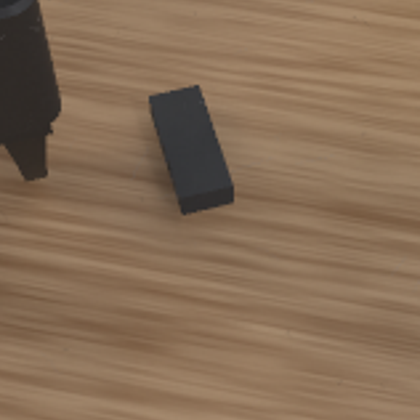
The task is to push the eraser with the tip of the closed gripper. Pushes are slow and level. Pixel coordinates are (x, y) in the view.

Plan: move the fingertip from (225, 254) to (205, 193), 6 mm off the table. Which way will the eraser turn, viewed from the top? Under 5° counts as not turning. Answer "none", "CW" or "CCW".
none
